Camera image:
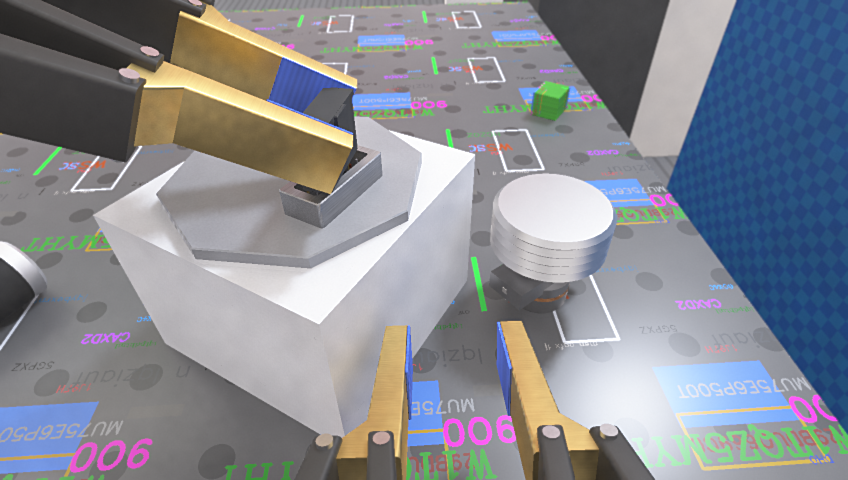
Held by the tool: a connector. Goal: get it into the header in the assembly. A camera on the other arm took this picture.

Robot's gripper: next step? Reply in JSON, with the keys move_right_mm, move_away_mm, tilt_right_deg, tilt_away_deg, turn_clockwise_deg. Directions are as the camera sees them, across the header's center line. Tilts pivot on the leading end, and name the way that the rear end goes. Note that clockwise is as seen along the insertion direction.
{"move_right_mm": -0.1, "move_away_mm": 0.1, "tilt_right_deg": 0, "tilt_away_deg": 0, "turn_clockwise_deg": 18}

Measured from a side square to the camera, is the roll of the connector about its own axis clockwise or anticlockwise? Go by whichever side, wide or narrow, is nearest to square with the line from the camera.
Clockwise

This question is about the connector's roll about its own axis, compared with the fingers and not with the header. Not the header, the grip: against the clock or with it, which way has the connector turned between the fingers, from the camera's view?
with

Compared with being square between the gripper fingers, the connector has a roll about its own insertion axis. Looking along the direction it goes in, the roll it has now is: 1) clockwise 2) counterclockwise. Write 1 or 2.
1

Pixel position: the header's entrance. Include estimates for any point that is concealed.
[332, 169]

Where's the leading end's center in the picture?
[332, 168]

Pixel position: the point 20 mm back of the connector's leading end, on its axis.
[324, 120]

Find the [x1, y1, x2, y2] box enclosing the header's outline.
[292, 146, 368, 196]

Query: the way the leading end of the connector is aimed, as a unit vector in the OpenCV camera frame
[0.01, 0.75, 0.66]

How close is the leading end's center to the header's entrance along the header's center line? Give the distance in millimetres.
0.8 mm

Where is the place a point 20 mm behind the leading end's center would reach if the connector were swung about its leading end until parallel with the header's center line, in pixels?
[324, 120]

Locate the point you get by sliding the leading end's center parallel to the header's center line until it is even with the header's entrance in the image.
[332, 170]
